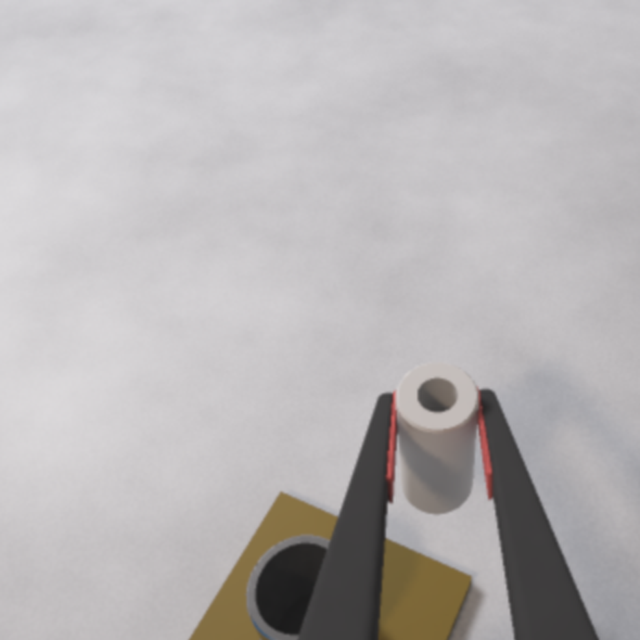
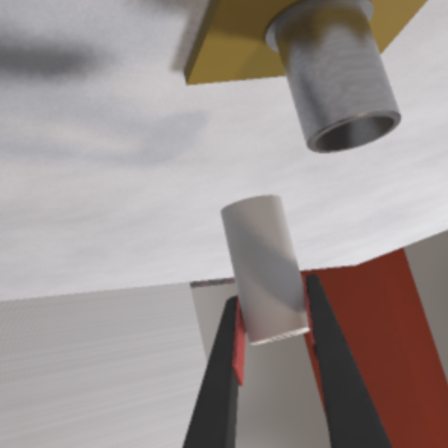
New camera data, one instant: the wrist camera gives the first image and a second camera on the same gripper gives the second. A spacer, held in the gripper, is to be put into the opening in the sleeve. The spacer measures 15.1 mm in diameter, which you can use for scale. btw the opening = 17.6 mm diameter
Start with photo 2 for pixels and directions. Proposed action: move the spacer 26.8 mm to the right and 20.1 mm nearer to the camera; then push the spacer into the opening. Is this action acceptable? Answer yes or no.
Yes. It's already straight, so go ahead.
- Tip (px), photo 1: [436, 479]
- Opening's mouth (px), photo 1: [300, 587]
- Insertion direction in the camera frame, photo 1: [0.02, 0.71, 0.71]
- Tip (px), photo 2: [251, 205]
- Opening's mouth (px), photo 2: [354, 134]
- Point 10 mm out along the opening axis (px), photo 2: [368, 177]
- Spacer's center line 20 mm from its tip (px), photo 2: [270, 287]
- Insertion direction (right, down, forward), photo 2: [-0.25, -0.91, 0.32]
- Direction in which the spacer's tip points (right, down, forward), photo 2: [-0.23, -0.92, 0.31]
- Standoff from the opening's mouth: 3.6 mm
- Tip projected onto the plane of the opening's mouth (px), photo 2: [247, 191]
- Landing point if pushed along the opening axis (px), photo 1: [437, 488]

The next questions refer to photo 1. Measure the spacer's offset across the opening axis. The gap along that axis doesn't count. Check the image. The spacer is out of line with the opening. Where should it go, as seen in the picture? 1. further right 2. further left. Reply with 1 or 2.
2

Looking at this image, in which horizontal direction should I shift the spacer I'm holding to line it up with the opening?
To the left.
